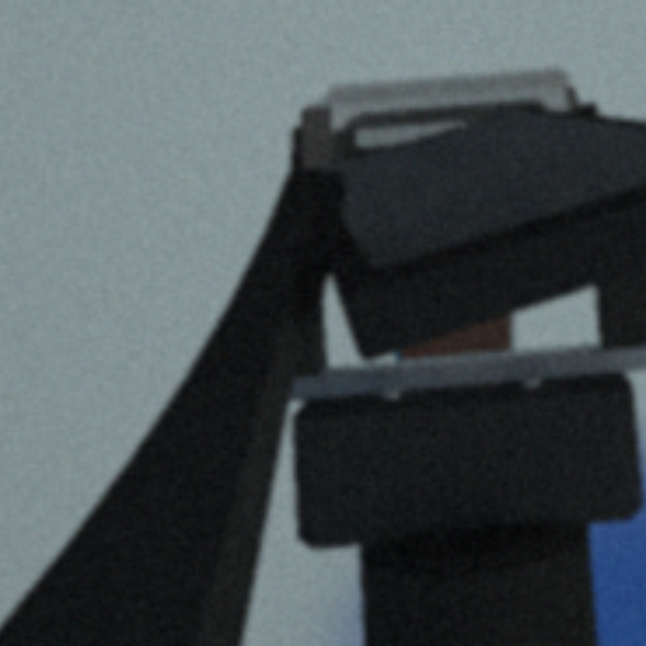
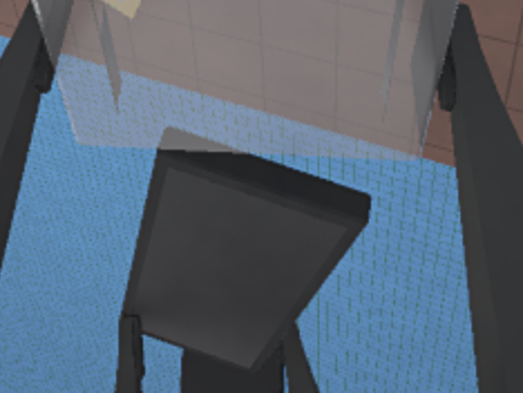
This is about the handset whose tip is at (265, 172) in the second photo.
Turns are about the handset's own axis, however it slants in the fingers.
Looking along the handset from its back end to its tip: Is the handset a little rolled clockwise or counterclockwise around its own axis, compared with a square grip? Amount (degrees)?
18° counterclockwise

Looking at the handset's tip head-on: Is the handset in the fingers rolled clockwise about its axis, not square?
yes

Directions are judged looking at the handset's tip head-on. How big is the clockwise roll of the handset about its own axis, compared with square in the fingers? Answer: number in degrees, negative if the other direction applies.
18

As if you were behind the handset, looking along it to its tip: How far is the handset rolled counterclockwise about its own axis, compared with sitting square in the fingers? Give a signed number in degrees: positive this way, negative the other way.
18

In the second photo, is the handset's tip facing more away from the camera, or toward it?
toward
